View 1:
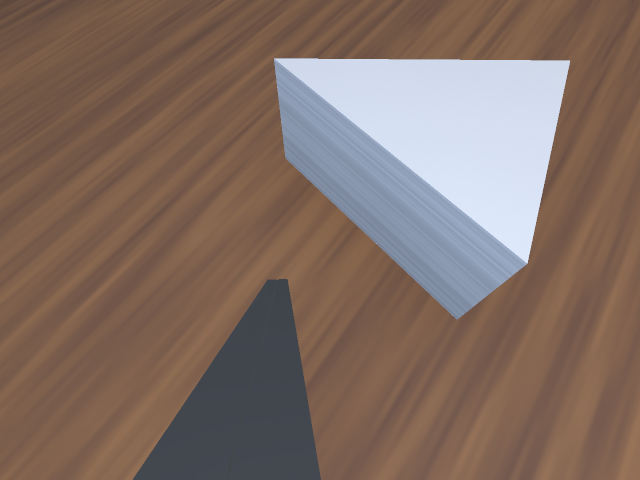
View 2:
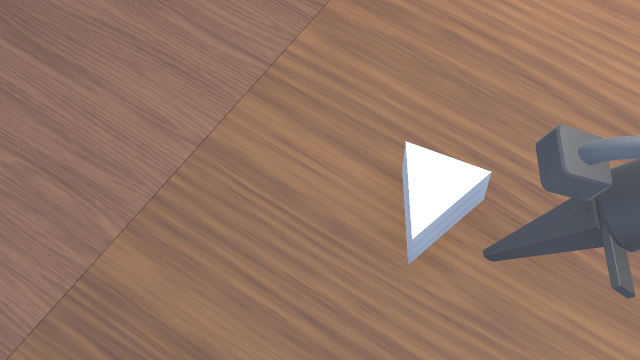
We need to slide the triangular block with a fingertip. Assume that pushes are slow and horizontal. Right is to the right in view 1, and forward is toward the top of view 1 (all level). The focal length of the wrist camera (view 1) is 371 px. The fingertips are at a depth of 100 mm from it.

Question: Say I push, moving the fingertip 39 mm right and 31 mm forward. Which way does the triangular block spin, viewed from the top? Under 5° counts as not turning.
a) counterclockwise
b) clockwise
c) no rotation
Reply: c
